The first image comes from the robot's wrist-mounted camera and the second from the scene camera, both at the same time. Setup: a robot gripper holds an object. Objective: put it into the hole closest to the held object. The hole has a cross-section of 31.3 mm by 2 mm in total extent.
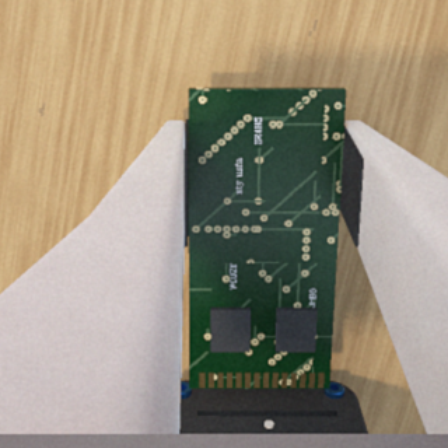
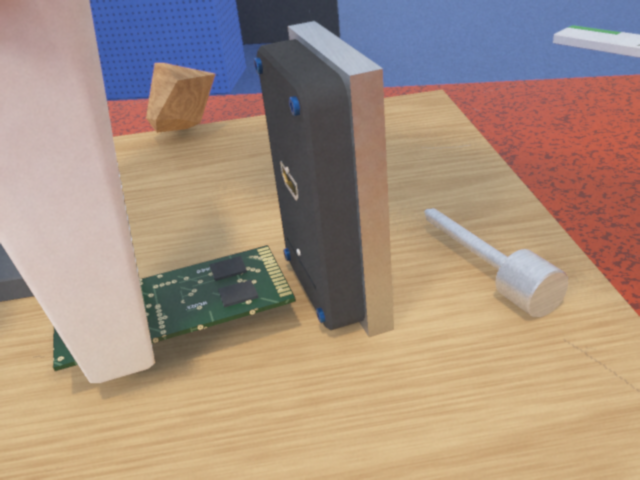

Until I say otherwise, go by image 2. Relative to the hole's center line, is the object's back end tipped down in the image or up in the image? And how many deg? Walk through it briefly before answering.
Tip at (281, 271)
50 mm back along its center line: (118, 316)
If it were straight, that would be at (118, 316)
The difference has a component of 0.0 px down in the image
At about 3.41 px/mm, that's 0.0 / 3.41 = 0.0 mm
Its back end leans asin(0.0 / 50) = 0° that way
So: 0 degrees
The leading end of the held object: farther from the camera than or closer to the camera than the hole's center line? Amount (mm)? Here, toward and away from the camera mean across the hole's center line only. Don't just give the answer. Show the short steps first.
Image 2: tip at (281, 271), hole at (300, 262)
Image 1: tip at (259, 386), hole at (267, 413)
Let g be the gap along the axis, d the offset away from image 2's camera, and s the offset downward in image 2
s ≈ 1.1 mm
In image 2 it looks 6.5 mm out along the axis: 0.98 g + 0.19 d = 6.5
In image 1 it looks -2.0 mm across the axis (right is positive): 0.74 d - 0.67 s = -2.0
Solving: g = 7.0 mm, d = -1.7 mm
So: Closer, 1.7 mm
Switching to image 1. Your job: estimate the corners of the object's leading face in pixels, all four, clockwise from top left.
(189, 384), (328, 384), (329, 389), (189, 389)
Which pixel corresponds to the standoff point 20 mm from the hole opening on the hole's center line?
(269, 334)
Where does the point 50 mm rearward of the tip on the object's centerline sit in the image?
(264, 175)
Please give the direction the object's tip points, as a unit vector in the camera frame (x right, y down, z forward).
[0.00, 0.96, 0.27]
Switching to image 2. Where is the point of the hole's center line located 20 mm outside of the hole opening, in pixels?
(239, 279)
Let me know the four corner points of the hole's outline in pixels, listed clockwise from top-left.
(286, 235), (316, 287), (316, 292), (287, 240)
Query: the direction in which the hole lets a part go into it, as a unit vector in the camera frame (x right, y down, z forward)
[0.94, -0.25, 0.22]
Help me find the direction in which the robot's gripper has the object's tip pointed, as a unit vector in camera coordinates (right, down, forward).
[0.94, -0.25, 0.22]
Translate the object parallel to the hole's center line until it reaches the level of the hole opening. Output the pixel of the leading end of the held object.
(302, 265)
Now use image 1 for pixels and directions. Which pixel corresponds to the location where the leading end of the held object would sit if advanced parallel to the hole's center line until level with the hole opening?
(258, 413)
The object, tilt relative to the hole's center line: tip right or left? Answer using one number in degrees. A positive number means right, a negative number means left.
0
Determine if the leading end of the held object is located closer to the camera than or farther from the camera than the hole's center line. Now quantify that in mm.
Closer, 0.3 mm
